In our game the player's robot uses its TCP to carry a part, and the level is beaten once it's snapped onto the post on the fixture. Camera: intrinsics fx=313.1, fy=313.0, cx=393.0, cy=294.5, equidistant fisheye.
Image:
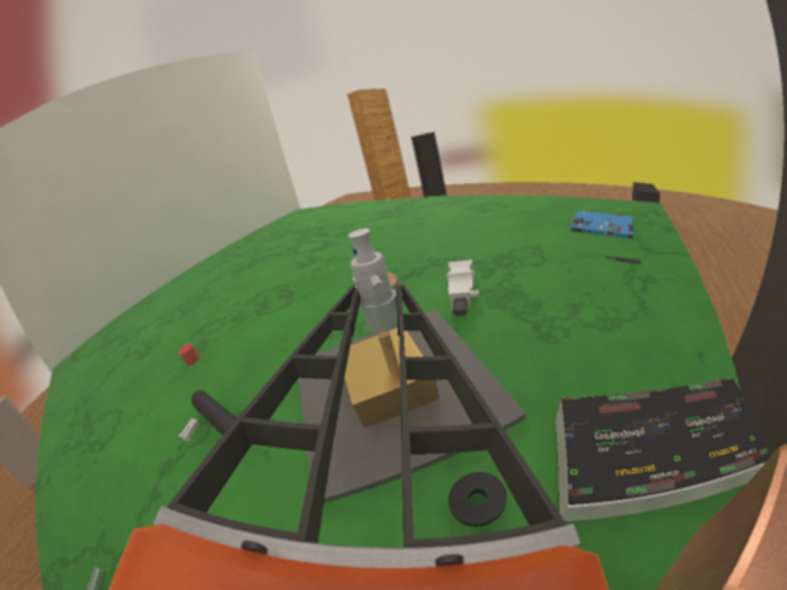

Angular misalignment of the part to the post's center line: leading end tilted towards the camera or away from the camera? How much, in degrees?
0 degrees
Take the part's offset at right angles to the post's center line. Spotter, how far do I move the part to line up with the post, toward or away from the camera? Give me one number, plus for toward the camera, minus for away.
-6 mm
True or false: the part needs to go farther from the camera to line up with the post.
True
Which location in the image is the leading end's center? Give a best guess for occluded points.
(384, 322)
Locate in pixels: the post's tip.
(383, 334)
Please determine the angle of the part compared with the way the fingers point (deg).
87 degrees
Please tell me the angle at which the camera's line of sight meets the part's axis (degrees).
57 degrees
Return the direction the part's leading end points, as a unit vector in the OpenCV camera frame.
[0.22, 0.85, 0.49]
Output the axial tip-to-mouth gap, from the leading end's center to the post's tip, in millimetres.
11 mm
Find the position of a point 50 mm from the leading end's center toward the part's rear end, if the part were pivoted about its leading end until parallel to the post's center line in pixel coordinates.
(358, 233)
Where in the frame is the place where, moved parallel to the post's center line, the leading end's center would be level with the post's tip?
(389, 338)
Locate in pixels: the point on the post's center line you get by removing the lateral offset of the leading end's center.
(378, 318)
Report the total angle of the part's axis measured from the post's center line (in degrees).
0 degrees
